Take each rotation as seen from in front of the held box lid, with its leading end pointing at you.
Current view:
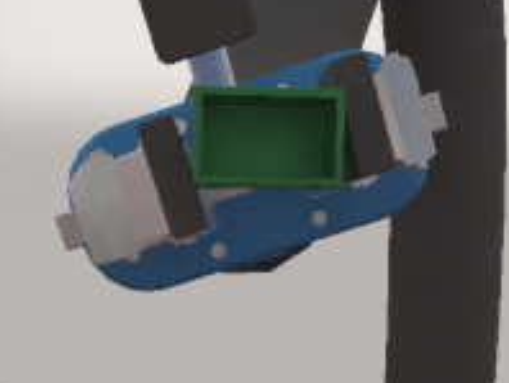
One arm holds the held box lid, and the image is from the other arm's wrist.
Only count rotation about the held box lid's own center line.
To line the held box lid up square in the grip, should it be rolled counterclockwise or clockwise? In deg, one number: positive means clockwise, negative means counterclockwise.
-18
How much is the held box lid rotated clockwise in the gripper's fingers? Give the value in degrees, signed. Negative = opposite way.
18
